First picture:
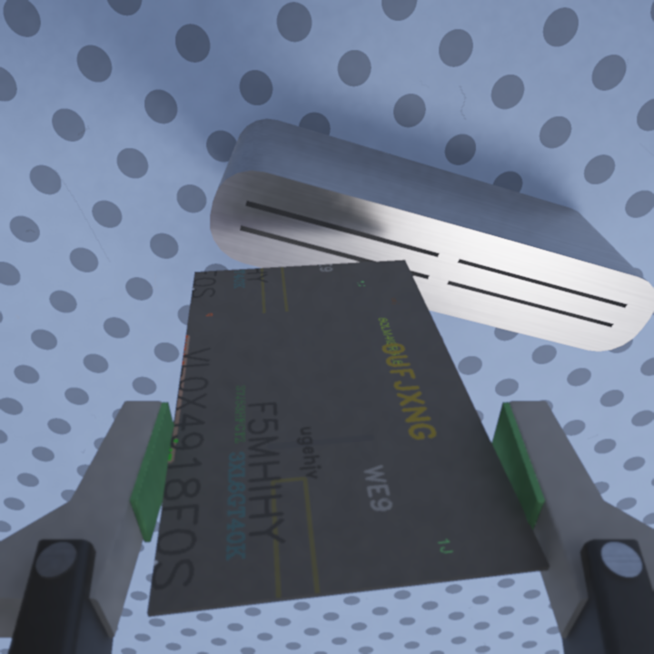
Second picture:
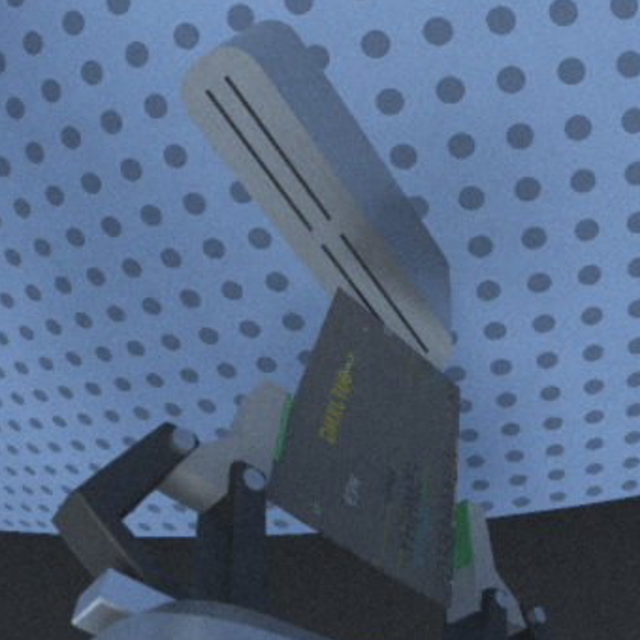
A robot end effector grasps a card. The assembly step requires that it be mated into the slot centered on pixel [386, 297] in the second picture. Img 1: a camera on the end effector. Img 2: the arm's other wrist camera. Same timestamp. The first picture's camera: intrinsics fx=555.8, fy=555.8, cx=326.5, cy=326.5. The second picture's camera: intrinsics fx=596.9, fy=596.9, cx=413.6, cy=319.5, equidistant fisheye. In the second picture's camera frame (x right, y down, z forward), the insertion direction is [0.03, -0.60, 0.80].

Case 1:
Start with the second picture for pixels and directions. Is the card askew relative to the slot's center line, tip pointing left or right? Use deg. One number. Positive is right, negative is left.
4
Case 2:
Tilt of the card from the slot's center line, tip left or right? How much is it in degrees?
Right, 4°
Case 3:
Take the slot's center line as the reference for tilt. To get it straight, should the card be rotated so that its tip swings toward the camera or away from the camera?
Toward the camera
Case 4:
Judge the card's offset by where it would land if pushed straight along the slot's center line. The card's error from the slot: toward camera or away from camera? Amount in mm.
Away from camera, 8 mm.
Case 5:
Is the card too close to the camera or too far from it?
Too far
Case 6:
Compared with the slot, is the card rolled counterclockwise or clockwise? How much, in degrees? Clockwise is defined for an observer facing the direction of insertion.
Counterclockwise, 17°
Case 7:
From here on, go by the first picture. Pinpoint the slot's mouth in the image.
[337, 253]
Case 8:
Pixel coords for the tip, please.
[301, 266]
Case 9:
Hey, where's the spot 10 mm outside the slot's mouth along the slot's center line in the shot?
[338, 270]
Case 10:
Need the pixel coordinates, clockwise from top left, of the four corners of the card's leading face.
[200, 270], [399, 259], [399, 262], [200, 274]
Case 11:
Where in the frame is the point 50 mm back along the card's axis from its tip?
[324, 402]
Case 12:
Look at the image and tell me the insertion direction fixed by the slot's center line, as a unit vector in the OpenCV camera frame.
[-0.01, -0.56, 0.83]
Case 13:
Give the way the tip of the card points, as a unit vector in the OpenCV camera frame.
[-0.12, -0.59, 0.80]
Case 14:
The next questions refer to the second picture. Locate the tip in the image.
[401, 339]
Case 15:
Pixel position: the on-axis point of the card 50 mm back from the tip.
[381, 445]
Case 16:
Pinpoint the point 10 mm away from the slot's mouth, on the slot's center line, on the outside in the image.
[384, 314]
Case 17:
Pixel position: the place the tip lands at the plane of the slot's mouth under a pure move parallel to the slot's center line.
[403, 317]
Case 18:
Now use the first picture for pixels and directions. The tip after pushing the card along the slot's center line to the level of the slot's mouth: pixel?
[302, 245]
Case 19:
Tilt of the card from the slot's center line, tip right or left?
Left
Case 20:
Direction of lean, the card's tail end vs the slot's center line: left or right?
Right
